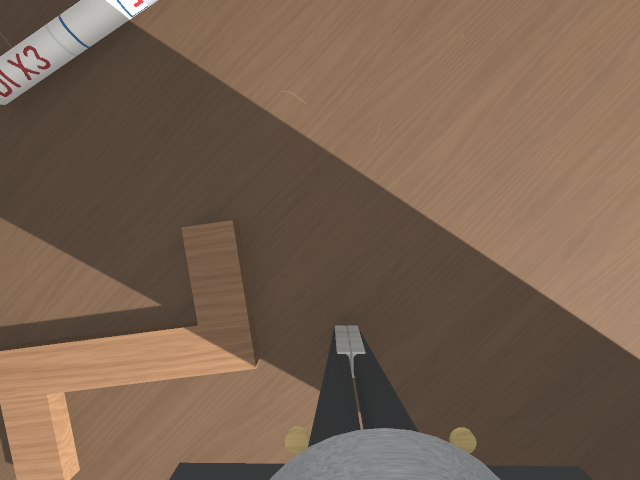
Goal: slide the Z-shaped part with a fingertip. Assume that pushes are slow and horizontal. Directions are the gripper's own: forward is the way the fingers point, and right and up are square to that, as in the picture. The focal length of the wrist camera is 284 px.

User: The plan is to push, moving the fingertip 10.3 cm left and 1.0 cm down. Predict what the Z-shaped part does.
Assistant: It slides along with almost no turn.
